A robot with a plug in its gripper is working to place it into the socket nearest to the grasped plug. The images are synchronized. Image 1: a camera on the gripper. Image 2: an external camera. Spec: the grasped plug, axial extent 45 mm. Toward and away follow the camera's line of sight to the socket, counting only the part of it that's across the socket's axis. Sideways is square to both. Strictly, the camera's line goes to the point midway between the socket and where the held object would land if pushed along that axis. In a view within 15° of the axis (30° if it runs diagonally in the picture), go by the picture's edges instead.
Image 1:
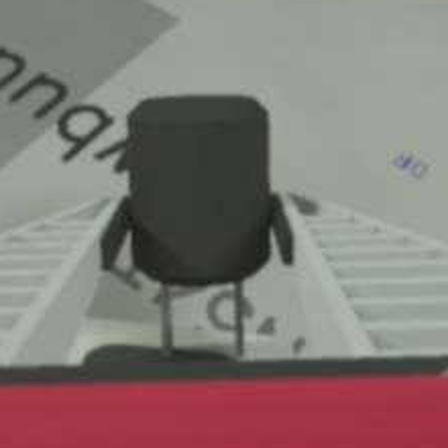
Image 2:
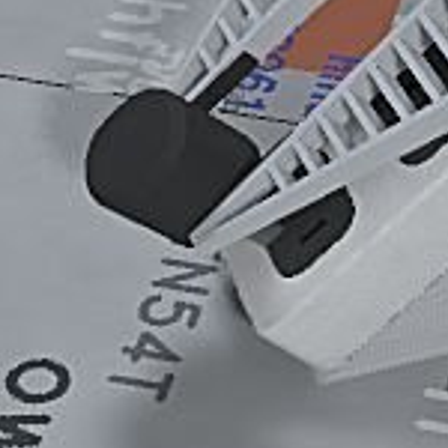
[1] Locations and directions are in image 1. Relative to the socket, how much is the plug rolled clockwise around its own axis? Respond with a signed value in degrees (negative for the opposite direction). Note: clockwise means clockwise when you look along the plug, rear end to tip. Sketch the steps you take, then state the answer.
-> Across its tip, its midline runs from (163, 353) to (243, 351)
Matched to the socket, that would run from (163, 353) to (243, 351)
So it's rolled about 0°
=> 0

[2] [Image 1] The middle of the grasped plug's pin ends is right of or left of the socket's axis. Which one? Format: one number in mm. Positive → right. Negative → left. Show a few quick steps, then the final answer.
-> Tip at (203, 352), socket at (165, 375)
Gap along the axis ≈ 1.0 mm
Pushed straight in, it lands at (203, 358)
Its miss has a component of 36.1 px right
Scale that way ≈ 5.8 px/mm
Offset = 36.1 / 5.8 = 6.2 mm
=> +6.2

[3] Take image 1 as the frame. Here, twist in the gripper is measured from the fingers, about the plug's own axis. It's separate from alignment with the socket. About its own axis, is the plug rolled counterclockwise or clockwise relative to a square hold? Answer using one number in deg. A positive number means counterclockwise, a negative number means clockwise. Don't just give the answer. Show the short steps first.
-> Across its tip, its midline runs from (163, 353) to (243, 351)
Square in the fingers, that would run from (163, 353) to (243, 351)
So it's rolled about 0°
=> 0

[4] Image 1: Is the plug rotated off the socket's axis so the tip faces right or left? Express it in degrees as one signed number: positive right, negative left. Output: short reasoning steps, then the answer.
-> Tip at (203, 352)
30 mm back along its center line: (199, 185)
If it were straight, that would be at (221, 187)
The difference has a component of 21.6 px left
At about 5.76 px/mm, that's 21.6 / 5.76 = 3.8 mm
Its rear end leans asin(3.8 / 30) = 7° that way, so its tip points right
=> +7

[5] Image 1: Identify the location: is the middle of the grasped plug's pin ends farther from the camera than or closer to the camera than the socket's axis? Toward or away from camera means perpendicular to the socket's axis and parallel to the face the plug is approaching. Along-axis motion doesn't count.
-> Farther

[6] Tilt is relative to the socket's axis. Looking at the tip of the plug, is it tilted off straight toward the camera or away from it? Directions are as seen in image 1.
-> Toward
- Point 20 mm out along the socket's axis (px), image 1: (176, 260)
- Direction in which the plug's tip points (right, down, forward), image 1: [0.02, 1.00, 0.08]
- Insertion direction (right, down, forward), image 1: [-0.10, 0.99, 0.11]
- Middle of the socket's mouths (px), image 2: (302, 212)
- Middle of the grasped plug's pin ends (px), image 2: (263, 217)
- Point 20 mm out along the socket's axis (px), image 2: (243, 171)
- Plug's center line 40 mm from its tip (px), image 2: (144, 152)
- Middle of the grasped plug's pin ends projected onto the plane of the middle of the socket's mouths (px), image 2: (266, 219)

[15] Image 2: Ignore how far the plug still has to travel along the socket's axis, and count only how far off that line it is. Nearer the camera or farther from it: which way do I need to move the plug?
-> Nearer the camera.

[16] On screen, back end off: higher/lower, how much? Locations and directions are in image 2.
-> Lower, 4°

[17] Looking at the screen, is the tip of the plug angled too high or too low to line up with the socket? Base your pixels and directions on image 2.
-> Too high

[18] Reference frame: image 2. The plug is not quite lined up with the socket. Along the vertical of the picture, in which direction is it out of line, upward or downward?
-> Downward
